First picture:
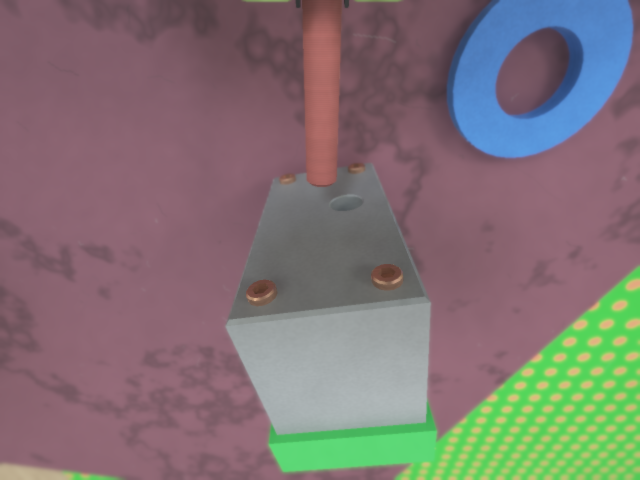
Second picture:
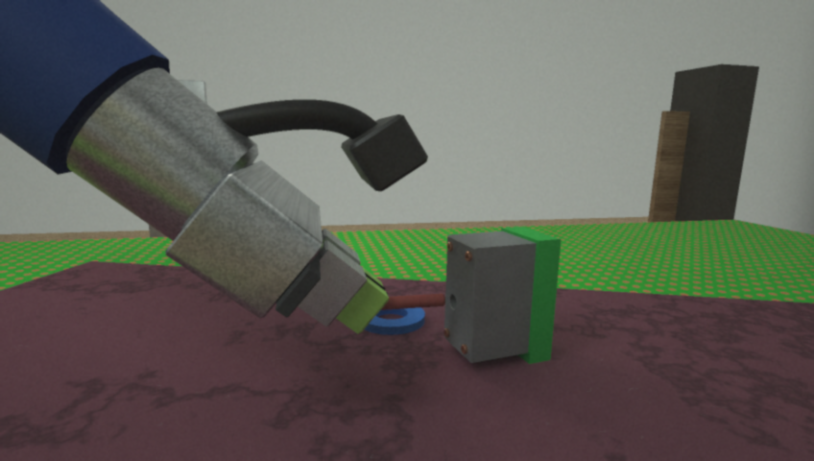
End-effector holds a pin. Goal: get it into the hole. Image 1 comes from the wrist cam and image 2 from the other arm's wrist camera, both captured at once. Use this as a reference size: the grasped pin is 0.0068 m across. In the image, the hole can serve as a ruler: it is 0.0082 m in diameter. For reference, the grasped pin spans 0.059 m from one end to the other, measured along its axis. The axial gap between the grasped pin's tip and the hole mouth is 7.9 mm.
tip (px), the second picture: (444, 299)
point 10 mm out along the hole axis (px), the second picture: (436, 304)
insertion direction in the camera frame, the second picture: [0.94, -0.06, 0.35]
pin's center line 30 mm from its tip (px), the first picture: (322, 20)
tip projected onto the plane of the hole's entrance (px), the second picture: (457, 298)
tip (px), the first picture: (321, 182)

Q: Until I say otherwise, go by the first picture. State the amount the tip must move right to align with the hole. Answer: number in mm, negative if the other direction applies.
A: 5.1

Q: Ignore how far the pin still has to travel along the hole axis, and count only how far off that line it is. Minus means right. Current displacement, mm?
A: 5.1 mm
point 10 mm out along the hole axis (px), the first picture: (341, 164)
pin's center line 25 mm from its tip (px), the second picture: (398, 302)
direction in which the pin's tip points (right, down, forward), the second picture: [0.98, -0.03, 0.19]
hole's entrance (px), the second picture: (452, 302)
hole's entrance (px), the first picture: (346, 202)
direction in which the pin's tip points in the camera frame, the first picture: [0.00, 0.84, 0.54]

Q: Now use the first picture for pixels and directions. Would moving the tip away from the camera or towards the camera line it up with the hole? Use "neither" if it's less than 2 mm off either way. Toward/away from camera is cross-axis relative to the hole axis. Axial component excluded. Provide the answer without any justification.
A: away
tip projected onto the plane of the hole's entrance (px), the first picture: (326, 212)

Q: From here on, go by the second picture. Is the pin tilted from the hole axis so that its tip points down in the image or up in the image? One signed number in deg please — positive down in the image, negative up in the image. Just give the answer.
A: 3.4

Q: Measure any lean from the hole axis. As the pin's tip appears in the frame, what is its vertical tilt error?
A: Tip tilted down
